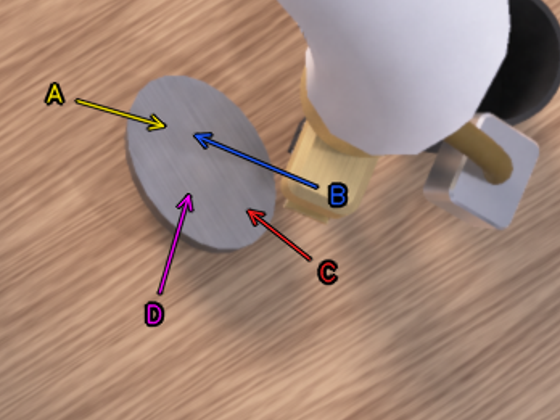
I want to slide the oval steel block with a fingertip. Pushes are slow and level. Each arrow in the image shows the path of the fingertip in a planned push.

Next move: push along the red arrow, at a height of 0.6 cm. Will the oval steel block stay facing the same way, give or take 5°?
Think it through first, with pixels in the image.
The push goes from [309, 258] to [249, 211].
In the image, it goes mostly left.
The center of mass is at [198, 165]. Projected to the push's height, it's at [195, 168].
The push's line passes through the center of mass.
Pushing left, through the center of mass, slides it with almost no turn.
Answer: Yes.
